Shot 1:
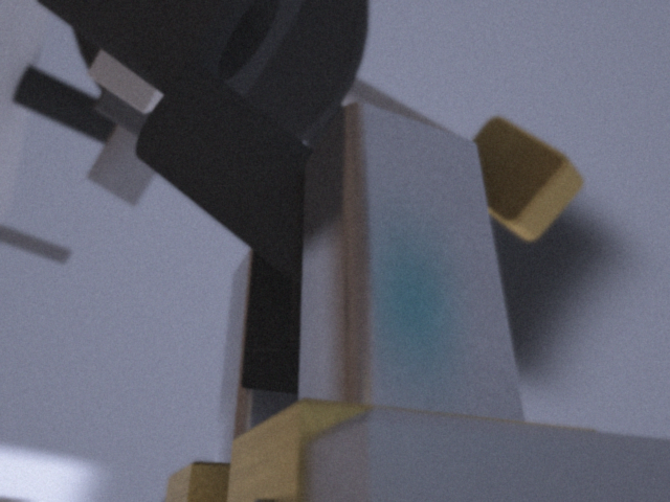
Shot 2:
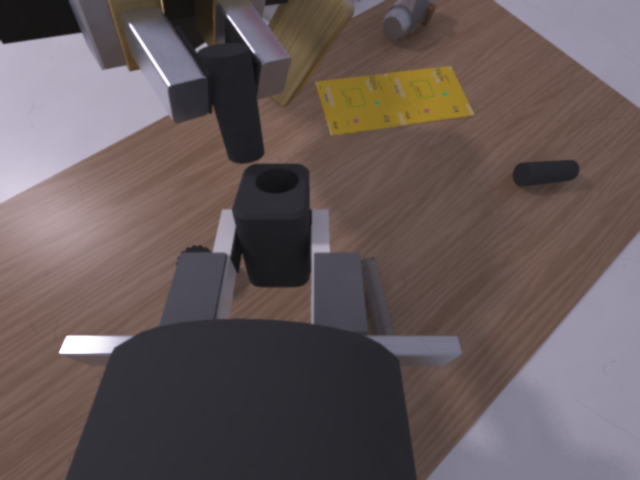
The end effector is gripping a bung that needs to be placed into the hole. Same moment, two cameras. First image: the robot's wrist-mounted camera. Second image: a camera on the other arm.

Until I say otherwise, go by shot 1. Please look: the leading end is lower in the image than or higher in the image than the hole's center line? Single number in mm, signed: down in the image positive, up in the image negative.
16.7
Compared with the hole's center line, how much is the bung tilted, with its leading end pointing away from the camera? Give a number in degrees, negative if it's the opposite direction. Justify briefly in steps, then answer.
If it were straight, the bung would be seen about 72° from end-on
It's seen about 73° from end-on
Its back end leans 73 - 72 = 1° farther from the camera, so its leading end points closer to the camera
So: -1
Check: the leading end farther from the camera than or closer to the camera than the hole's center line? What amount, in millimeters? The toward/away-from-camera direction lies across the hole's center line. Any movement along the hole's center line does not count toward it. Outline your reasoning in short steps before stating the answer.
Shot 1: leading end at [173, 114], hole at [250, 35]
Shot 2: leading end at [246, 153], hole at [277, 180]
Let g be the gap along the axis, d the offset away from shot 1's camera, and s the offset downward in shot 1
s ≈ 16.7 mm
In shot 1 it looks -3.1 mm out along the axis: 0.96 g + 0.28 d - 0.03 s = -3.1
In shot 2 it looks 12.5 mm out along the axis: 0.83 g - 0.54 d + 0.14 s = 12.5
Solving: g = 1.9 mm, d = -15.9 mm
So: Closer, 15.9 mm
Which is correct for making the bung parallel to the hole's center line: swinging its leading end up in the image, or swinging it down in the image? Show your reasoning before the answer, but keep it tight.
Leading end at [173, 114]
20 mm back along its center line: [284, 201]
If it were straight, that would be at [286, 197]
The difference has a component of 4.5 px down in the image
At about 6.77 px/mm, that's 4.5 / 6.77 = 0.7 mm
Its back end leans asin(0.7 / 20) = 2° that way, so its leading end points up in the image
So: Down
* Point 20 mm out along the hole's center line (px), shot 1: [345, 107]
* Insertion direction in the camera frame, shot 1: [-0.81, -0.59, -0.08]
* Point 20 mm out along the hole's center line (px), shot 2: [272, 133]
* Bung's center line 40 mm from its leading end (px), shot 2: [224, 51]
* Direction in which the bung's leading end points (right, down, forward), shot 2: [0.03, 0.71, 0.71]
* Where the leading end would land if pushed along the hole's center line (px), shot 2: [247, 157]
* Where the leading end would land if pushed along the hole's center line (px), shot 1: [162, 106]
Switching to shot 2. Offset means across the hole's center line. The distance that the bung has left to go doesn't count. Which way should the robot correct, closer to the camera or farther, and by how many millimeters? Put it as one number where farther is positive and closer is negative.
-20.4 mm
